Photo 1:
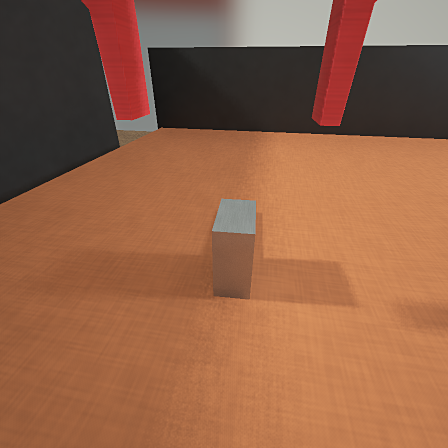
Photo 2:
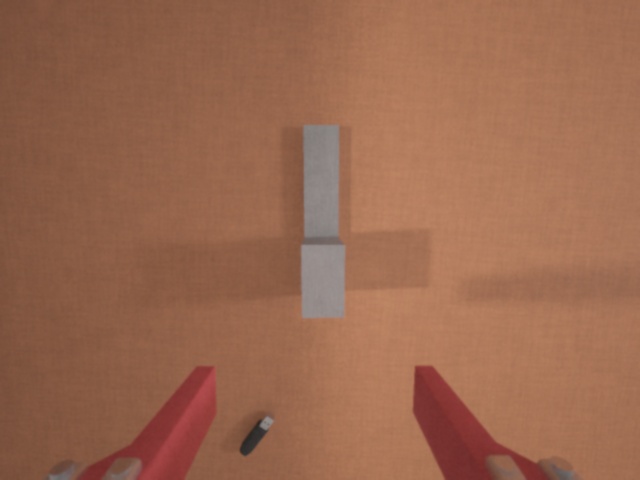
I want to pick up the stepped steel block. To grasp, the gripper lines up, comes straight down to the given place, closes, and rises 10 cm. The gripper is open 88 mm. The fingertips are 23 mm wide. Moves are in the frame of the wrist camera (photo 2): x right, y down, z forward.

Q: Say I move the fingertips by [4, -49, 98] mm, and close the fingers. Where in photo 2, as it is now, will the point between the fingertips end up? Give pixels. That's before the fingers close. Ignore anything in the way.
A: [322, 262]

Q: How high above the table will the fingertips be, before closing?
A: 33 mm

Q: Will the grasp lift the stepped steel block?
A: Yes

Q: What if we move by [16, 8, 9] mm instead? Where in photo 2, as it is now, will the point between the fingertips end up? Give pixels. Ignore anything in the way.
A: [349, 396]

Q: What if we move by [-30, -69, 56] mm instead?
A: [270, 236]

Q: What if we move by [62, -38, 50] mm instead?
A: [416, 286]

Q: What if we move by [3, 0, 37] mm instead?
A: [322, 355]

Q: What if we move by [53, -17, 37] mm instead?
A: [407, 325]

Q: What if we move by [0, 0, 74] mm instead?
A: [317, 334]
